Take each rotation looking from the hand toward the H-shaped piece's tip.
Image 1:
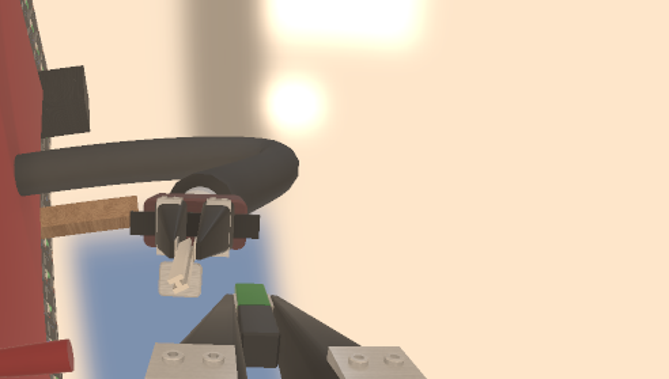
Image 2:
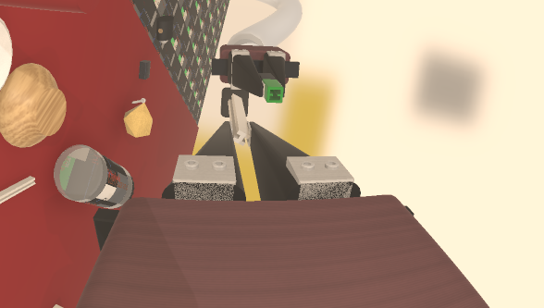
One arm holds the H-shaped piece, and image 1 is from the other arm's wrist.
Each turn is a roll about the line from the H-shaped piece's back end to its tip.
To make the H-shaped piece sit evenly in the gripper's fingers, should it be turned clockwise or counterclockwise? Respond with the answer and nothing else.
Counterclockwise
